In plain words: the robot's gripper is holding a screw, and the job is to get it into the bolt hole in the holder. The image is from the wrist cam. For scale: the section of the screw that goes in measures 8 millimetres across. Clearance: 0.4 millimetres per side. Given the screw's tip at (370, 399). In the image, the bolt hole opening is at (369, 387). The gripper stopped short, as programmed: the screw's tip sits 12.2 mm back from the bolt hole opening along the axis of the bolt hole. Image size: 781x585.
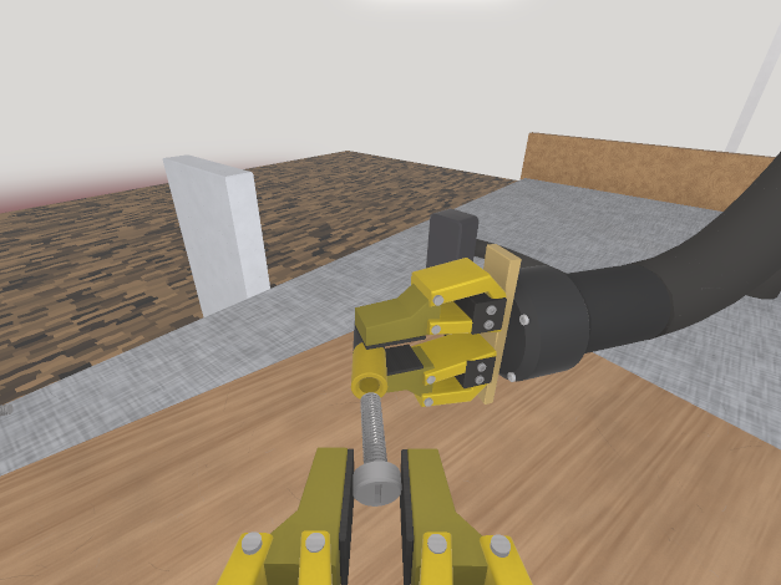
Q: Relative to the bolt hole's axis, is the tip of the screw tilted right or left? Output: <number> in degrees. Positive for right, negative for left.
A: -3

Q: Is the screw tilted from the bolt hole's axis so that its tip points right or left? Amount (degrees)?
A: left, 3 deg

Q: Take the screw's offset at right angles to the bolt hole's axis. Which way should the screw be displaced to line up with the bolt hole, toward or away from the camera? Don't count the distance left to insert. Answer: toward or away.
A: away

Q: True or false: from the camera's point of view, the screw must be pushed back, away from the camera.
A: True

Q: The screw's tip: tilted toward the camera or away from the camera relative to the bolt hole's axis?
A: toward

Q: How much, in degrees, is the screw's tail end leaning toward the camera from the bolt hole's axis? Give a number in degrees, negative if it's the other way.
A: -5

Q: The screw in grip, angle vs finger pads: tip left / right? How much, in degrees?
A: left, 5 deg

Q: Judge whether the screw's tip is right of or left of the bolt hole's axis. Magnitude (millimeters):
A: 0 mm
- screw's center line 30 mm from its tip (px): (376, 471)
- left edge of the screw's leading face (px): (360, 399)
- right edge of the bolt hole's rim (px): (379, 387)
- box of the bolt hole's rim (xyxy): [359, 379, 379, 395]
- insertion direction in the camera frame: [-0.03, -0.47, 0.88]
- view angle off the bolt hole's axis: 41 deg
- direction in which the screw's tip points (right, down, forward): [-0.09, -0.55, 0.83]
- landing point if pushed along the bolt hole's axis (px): (370, 378)
